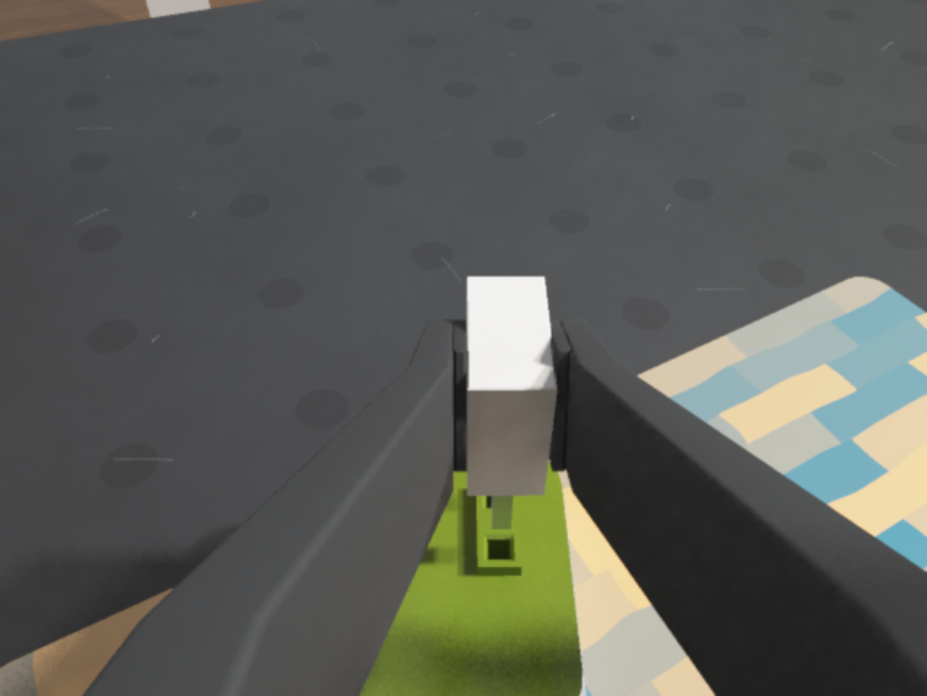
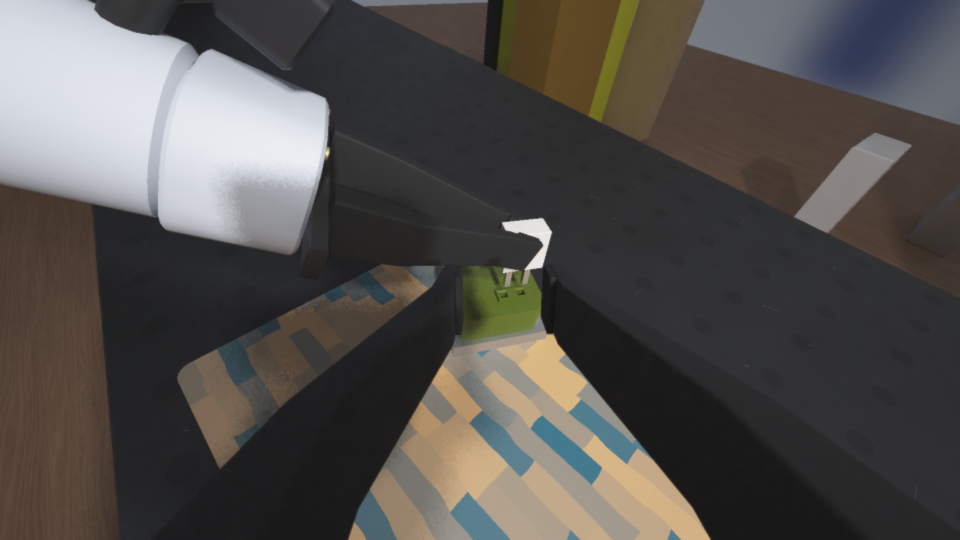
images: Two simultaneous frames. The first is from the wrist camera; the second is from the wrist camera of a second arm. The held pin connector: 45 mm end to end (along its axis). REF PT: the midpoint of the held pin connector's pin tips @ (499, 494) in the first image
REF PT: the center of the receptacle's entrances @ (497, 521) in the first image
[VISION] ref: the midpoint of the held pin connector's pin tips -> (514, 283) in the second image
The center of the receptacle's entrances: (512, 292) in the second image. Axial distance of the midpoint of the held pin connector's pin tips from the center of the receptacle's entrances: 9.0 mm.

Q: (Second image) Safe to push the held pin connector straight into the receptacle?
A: Yes. It's lined up and straight, so guide it straight in.
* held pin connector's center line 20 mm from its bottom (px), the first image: (503, 430)
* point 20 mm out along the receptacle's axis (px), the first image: (501, 462)
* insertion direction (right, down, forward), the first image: [0.00, 0.70, 0.71]
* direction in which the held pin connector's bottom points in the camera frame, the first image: [0.00, 0.70, 0.71]
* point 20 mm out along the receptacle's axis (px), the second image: (516, 271)
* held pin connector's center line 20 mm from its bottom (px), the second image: (519, 260)
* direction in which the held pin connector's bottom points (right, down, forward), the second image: [-0.08, 0.70, 0.71]
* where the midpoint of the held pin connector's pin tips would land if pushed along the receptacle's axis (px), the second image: (512, 292)
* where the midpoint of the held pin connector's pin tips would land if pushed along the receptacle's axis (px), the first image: (498, 519)
